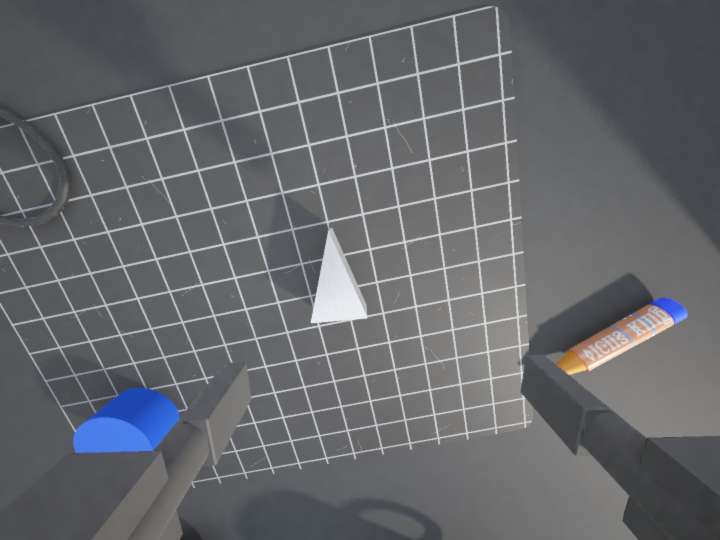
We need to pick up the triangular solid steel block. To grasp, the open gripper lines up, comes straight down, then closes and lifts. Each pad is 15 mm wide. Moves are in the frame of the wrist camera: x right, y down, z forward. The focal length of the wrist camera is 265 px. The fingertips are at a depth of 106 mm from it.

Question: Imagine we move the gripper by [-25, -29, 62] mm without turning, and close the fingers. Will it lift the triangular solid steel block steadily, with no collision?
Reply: Yes.

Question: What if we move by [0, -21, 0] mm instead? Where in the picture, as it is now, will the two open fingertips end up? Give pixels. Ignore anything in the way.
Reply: [248, 327] and [521, 320]

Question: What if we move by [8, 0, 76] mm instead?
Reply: [307, 334] and [466, 330]

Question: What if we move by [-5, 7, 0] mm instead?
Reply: [236, 397] and [508, 390]
